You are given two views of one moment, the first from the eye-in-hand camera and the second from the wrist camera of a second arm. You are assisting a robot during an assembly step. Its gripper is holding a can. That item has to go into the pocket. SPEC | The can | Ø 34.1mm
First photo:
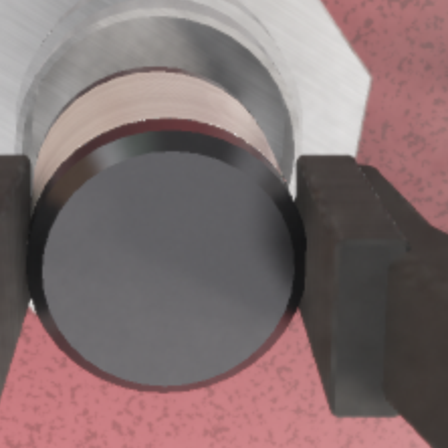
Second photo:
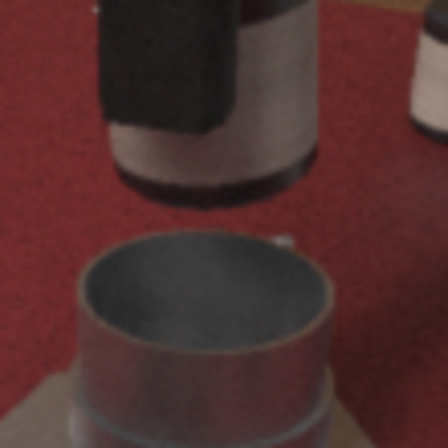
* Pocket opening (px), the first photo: (158, 152)
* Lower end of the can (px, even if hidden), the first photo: (153, 178)
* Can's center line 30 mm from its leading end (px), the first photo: (165, 253)
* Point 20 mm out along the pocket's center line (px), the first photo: (157, 181)
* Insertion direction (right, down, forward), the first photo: [0.00, -0.25, 0.97]
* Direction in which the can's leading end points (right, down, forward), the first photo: [-0.06, -0.33, 0.94]
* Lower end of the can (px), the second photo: (216, 168)
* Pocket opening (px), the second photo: (205, 287)
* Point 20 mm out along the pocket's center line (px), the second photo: (210, 180)
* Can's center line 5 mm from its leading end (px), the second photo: (214, 139)
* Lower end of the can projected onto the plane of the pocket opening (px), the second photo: (210, 286)
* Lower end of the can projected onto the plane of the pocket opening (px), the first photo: (154, 147)
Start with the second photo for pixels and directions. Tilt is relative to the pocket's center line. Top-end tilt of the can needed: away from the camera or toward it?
The top end needs tilting 2° away from the camera.
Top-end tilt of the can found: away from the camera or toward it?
The top end is tilted 2° toward the camera.
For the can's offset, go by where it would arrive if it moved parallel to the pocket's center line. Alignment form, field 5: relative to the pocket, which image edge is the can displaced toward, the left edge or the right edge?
Right edge
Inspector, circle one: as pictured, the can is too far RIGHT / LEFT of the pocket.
Right
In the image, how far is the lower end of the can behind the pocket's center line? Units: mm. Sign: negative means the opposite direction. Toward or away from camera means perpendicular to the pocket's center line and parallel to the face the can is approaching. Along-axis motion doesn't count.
0
